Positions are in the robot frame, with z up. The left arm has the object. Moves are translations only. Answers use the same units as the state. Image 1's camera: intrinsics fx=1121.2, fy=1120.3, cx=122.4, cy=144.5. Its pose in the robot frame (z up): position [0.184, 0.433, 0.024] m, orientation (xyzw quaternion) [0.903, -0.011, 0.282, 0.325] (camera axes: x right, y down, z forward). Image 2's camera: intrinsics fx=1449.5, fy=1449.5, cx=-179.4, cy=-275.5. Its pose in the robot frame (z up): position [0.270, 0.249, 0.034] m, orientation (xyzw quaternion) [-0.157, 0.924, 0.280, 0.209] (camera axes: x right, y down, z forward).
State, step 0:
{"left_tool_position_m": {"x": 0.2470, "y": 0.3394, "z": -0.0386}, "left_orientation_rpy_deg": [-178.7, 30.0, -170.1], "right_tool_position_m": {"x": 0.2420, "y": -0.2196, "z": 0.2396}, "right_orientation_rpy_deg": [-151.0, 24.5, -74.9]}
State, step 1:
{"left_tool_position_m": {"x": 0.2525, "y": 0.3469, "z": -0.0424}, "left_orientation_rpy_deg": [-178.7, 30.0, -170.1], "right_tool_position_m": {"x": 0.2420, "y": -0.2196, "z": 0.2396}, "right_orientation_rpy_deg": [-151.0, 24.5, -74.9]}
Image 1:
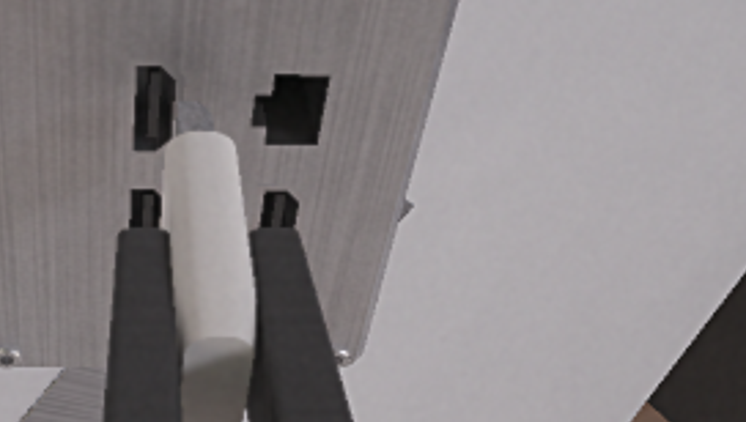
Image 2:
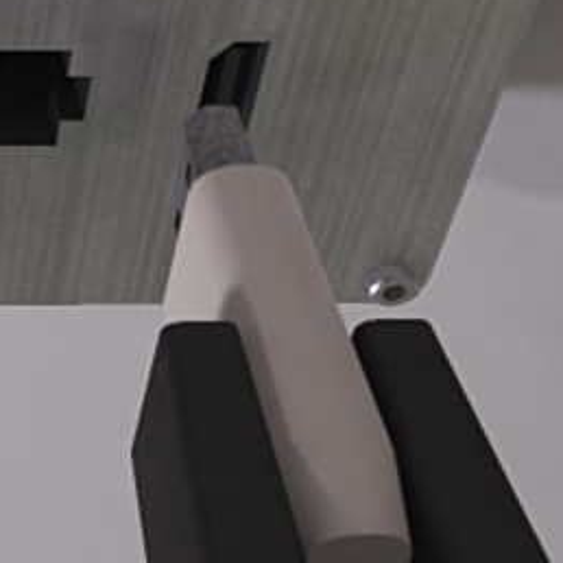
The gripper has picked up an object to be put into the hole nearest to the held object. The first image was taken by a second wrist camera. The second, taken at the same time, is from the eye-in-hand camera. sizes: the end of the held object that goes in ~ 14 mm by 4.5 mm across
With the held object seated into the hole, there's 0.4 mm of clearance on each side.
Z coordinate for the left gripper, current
-0.0424
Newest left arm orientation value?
[-178.7, 30.0, -170.1]
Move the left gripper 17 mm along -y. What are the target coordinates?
{"x": 0.2525, "y": 0.3299, "z": -0.0424}
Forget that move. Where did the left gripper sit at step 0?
{"x": 0.2470, "y": 0.3394, "z": -0.0386}
